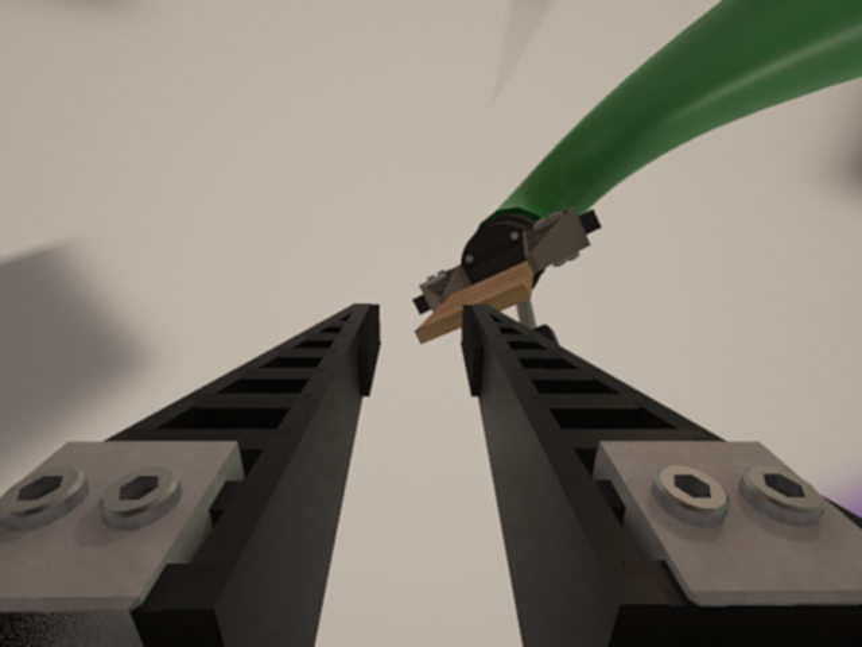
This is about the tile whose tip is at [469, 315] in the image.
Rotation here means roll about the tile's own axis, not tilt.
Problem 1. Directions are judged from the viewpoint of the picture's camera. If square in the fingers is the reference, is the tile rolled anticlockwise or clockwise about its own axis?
clockwise

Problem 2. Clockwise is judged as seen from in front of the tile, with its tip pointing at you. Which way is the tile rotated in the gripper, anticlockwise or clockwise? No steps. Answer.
clockwise

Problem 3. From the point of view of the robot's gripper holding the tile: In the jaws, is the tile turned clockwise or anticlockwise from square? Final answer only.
anticlockwise

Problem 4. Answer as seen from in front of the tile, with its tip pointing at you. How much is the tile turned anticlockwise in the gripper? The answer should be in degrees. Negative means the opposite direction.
-2
